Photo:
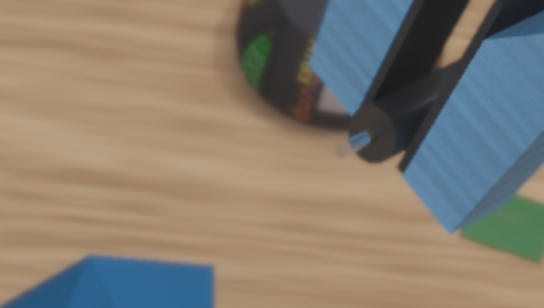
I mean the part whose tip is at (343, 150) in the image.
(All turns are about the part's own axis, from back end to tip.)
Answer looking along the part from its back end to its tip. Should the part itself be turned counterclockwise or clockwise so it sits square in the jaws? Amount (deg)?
Clockwise, 17°

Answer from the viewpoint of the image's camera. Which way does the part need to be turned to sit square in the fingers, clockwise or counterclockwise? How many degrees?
Counterclockwise, 17°
